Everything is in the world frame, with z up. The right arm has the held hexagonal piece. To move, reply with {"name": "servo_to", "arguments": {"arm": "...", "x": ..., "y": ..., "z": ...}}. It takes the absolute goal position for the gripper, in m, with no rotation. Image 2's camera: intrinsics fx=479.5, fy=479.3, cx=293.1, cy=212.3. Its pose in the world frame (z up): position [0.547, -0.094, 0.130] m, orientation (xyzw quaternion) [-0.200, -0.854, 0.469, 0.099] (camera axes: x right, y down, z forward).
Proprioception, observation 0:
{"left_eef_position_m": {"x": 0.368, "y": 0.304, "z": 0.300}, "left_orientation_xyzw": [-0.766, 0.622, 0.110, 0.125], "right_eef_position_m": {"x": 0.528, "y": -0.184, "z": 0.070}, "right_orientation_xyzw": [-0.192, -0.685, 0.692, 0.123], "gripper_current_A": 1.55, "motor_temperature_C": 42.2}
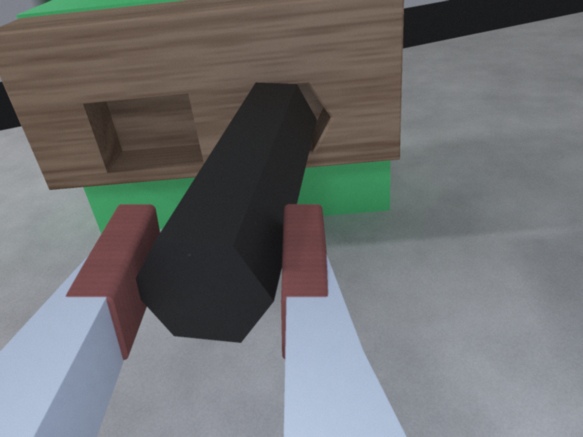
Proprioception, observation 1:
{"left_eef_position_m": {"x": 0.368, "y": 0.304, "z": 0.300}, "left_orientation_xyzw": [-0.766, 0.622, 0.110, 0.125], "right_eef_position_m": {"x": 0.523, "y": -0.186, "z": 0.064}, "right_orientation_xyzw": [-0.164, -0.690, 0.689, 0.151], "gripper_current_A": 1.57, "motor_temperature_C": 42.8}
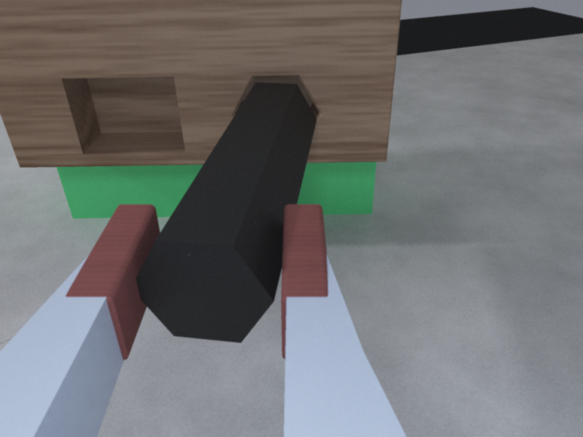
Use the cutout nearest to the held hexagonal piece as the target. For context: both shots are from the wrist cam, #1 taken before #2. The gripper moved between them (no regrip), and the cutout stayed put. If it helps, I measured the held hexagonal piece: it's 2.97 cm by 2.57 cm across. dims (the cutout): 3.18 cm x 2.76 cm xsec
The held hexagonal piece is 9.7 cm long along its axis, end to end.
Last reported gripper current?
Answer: 1.57 A
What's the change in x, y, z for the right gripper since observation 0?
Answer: {"x": -0.005, "y": -0.002, "z": -0.006}
